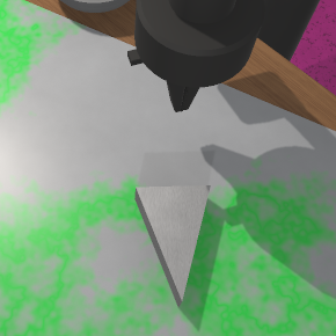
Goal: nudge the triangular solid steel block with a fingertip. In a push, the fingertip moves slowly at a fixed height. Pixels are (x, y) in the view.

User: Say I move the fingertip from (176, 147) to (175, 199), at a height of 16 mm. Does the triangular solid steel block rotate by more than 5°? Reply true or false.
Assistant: false
